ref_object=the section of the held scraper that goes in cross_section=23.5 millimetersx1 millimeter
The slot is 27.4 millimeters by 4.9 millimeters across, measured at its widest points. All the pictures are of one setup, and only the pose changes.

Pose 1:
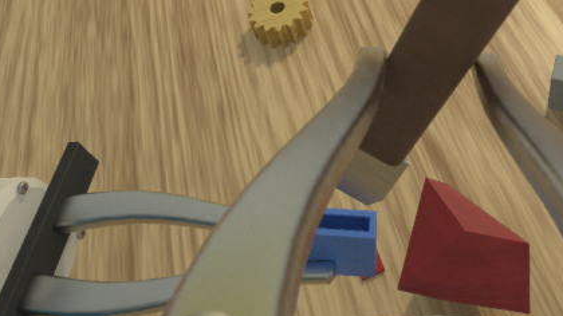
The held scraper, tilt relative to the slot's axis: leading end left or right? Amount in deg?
Left, 18.8°
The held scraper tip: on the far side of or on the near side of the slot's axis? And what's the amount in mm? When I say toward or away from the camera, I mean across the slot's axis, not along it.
Far side, 4.2 mm
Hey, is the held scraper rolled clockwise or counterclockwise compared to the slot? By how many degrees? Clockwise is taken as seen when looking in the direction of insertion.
Clockwise, 18.4°
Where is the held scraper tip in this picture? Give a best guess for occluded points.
(344, 192)
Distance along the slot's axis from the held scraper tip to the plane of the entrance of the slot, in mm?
11.4 mm

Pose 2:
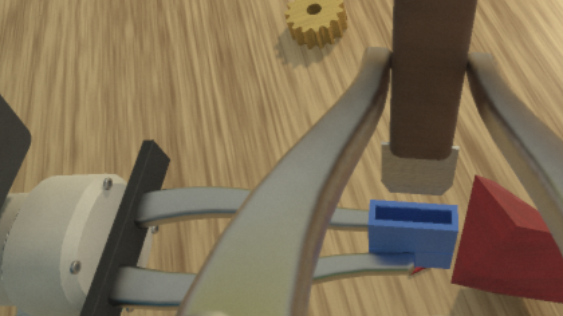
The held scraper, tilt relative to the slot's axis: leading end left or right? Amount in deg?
0.0°
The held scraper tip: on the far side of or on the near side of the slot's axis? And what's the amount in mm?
0.0 mm
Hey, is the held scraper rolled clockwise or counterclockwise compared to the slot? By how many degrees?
0.0°
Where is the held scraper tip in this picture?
(415, 193)
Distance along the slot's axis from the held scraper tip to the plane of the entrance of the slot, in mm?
16.9 mm

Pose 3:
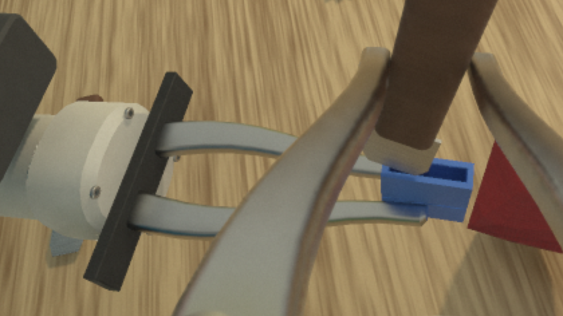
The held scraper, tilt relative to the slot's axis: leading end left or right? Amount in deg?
Left, 7.1°
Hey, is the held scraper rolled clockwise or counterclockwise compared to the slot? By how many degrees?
Clockwise, 8.3°
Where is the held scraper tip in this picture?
(391, 167)
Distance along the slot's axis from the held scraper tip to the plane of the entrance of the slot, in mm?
1.8 mm
